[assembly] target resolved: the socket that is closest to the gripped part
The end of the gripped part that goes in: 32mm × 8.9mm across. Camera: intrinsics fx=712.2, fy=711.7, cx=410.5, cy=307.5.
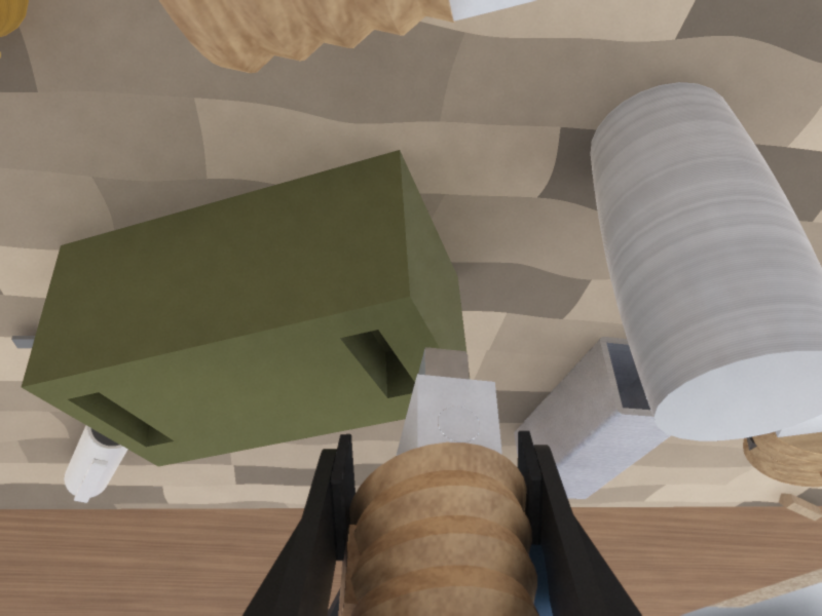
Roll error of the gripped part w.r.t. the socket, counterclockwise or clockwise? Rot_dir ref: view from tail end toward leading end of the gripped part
clockwise

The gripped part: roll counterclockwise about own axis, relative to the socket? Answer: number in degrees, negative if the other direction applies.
-27.0

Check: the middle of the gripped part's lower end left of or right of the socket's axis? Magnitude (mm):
right, 10.9 mm

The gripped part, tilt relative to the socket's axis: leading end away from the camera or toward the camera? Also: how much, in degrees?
away, 9.4°

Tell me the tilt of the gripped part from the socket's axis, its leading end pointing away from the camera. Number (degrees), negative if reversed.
9.4

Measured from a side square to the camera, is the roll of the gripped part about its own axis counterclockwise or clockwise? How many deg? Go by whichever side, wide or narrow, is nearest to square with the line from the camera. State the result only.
clockwise, 11.0°

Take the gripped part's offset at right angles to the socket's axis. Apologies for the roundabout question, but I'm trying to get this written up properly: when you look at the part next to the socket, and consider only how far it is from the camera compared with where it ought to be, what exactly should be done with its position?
Move it farther from the camera

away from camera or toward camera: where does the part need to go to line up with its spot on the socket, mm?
away from camera, 7.0 mm

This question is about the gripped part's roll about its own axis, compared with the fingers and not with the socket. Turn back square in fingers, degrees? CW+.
-11.1°

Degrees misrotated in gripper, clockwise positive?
+11.1°

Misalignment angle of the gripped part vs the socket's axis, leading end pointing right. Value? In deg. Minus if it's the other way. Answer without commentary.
3.2

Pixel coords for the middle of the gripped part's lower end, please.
(432, 392)

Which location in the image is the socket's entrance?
(383, 366)

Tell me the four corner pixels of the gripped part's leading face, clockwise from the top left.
(425, 347), (465, 351), (438, 432), (403, 428)

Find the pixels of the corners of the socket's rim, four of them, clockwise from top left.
(339, 338), (378, 329), (421, 391), (387, 398)

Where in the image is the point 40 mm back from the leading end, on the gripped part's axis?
(436, 568)

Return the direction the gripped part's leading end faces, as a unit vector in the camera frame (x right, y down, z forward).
[0.00, -0.73, 0.69]

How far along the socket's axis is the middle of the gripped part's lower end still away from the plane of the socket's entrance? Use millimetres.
11.4 mm

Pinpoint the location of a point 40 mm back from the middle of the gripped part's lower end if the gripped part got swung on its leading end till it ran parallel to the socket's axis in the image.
(448, 579)

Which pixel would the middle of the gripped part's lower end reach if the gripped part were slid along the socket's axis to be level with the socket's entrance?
(428, 348)
